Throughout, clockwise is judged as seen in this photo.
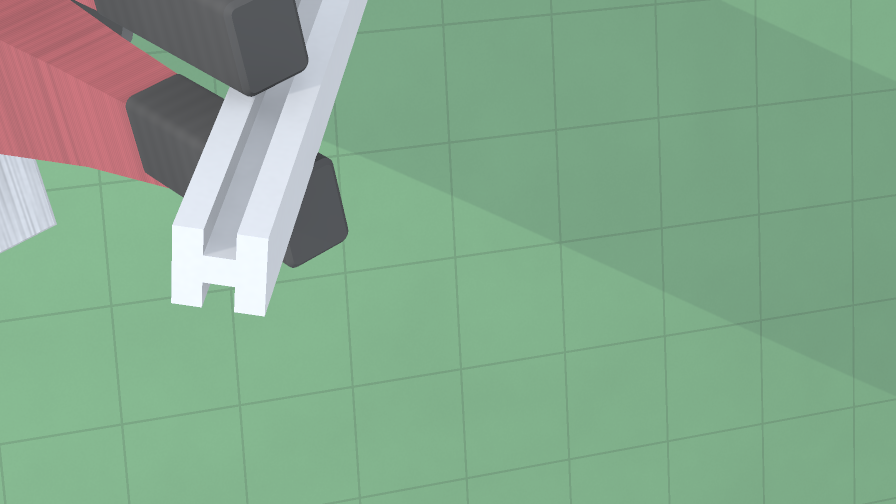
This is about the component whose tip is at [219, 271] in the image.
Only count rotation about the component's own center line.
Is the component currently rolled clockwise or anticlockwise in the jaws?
Clockwise

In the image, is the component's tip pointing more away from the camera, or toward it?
Toward
